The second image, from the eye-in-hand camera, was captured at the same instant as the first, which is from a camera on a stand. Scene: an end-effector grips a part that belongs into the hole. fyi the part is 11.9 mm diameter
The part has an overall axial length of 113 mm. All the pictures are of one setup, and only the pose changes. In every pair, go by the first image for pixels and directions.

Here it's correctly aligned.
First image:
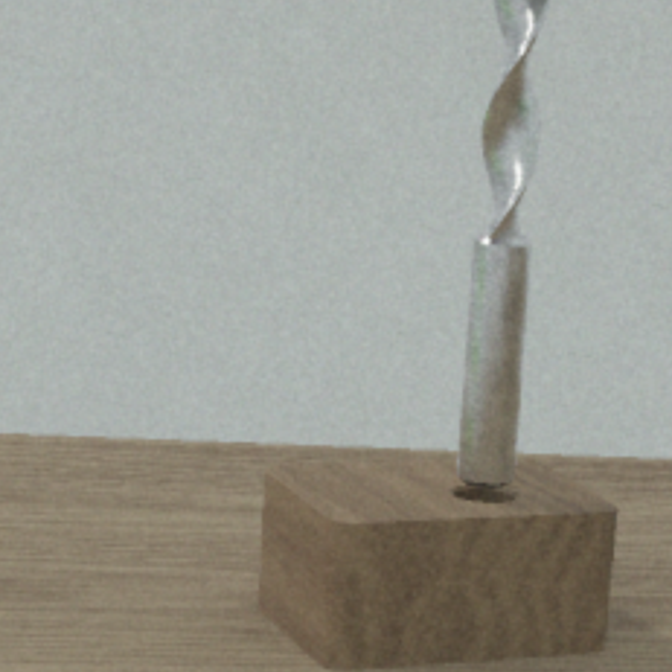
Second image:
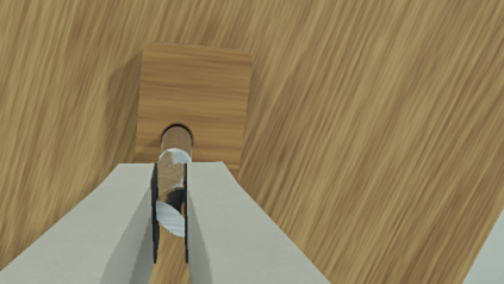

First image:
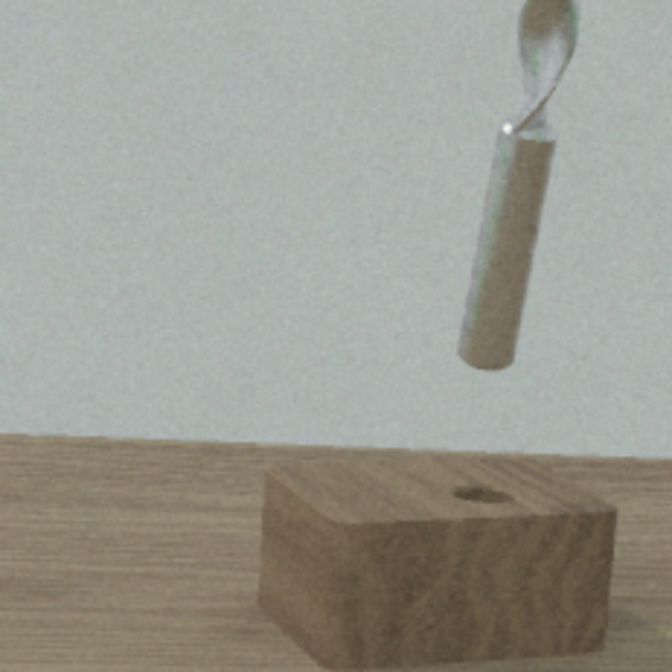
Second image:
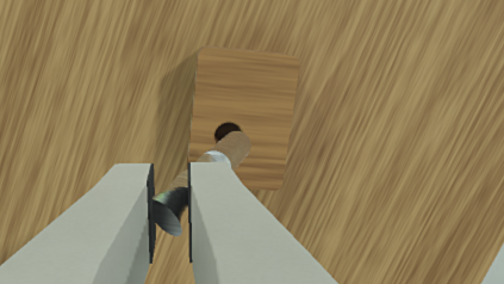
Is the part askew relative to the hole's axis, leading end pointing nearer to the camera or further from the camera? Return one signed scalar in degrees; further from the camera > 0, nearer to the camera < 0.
12

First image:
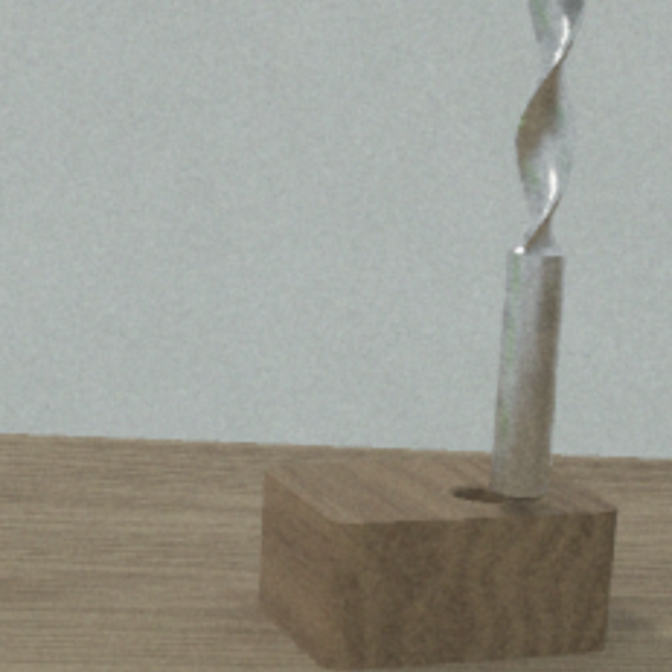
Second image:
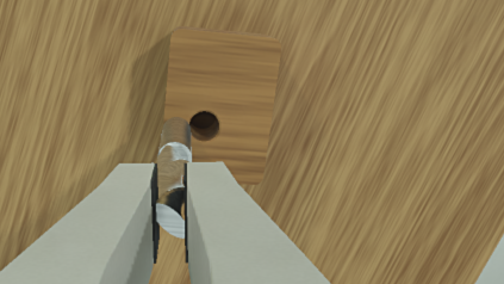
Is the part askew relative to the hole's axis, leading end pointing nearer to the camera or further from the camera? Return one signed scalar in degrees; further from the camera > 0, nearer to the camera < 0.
0

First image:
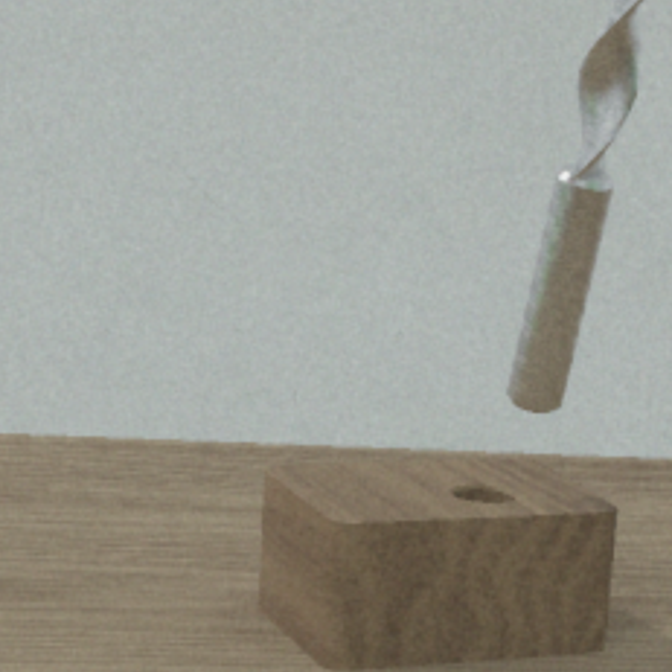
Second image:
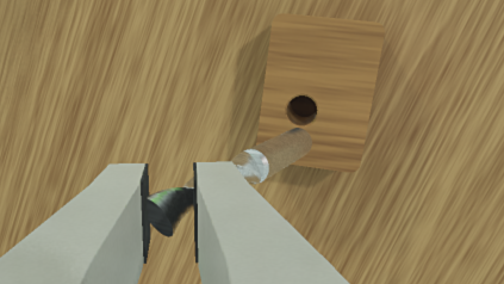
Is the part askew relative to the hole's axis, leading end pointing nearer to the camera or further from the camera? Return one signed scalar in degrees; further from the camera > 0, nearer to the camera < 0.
13

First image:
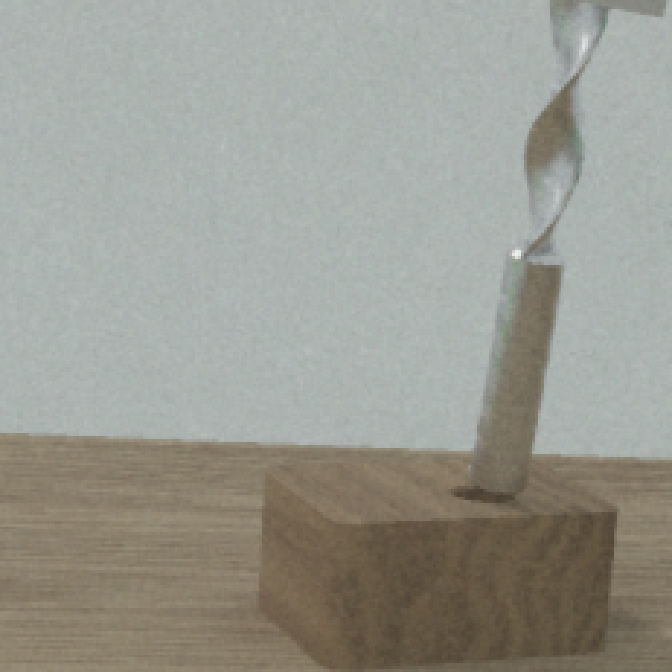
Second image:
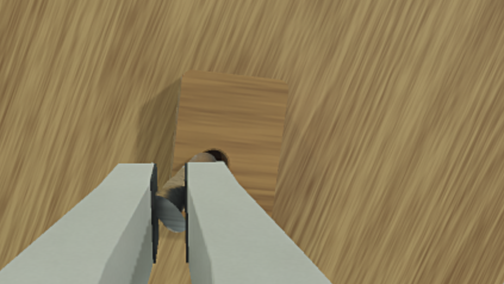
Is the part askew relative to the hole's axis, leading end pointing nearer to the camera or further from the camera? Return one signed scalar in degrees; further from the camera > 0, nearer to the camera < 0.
7

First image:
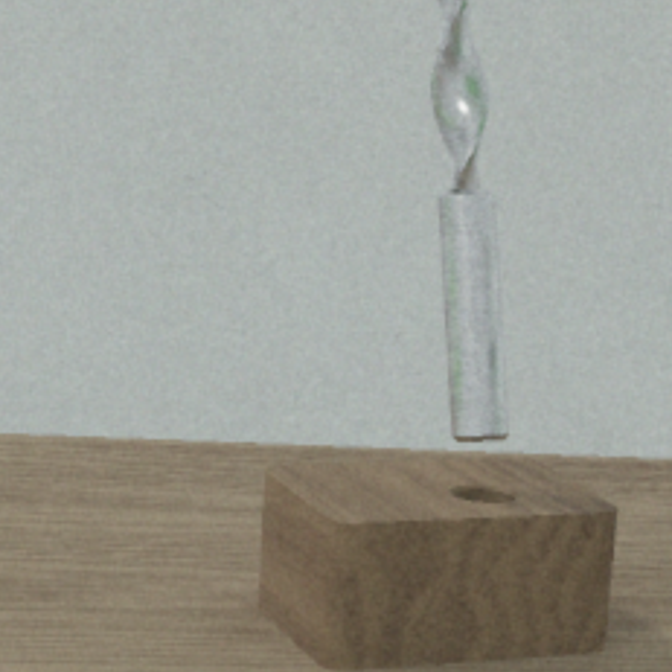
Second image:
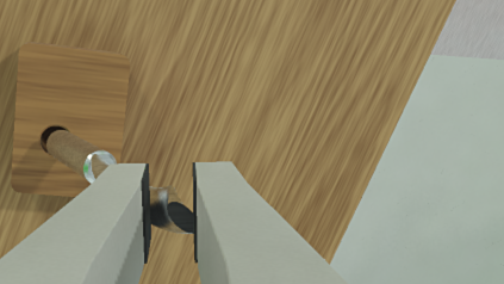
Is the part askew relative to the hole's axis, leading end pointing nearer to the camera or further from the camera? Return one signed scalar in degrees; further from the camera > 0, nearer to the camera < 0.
-13
